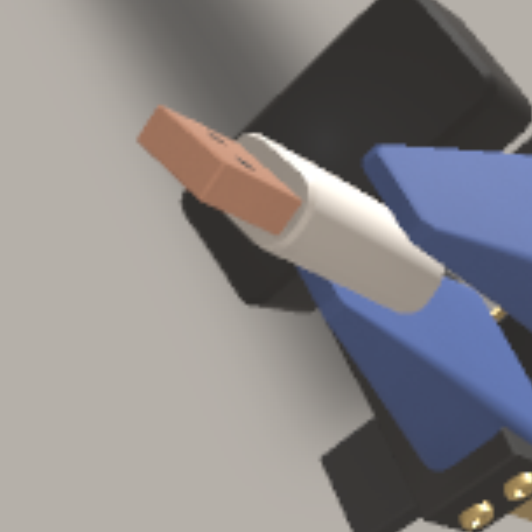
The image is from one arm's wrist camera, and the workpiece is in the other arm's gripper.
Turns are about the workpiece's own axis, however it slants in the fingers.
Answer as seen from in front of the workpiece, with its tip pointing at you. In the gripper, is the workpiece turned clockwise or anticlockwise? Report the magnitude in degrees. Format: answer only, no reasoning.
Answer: 14.4° anticlockwise
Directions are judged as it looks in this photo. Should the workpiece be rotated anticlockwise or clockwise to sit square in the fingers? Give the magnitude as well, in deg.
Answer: 14.4° clockwise
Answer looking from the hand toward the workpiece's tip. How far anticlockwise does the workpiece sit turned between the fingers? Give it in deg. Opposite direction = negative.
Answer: -14.4
